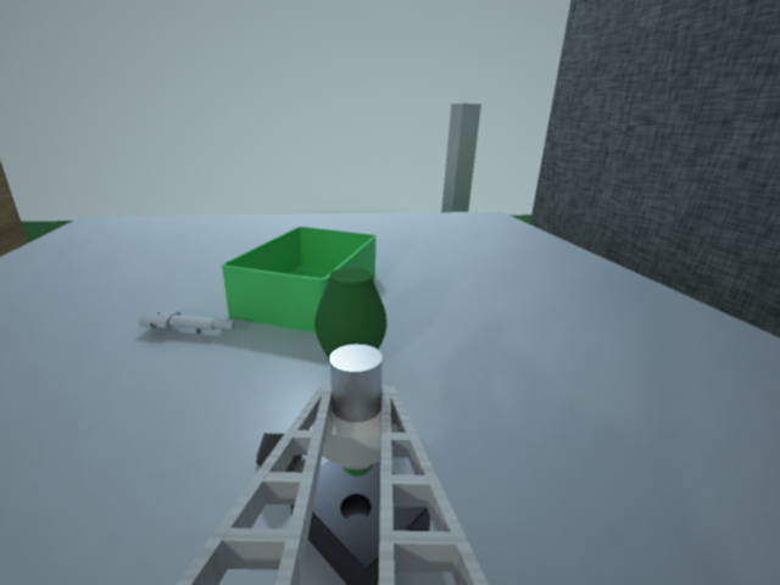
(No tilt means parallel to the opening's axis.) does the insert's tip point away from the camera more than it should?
no
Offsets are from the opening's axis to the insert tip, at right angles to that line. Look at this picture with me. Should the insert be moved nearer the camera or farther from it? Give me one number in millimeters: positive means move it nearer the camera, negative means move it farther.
-4.3 mm
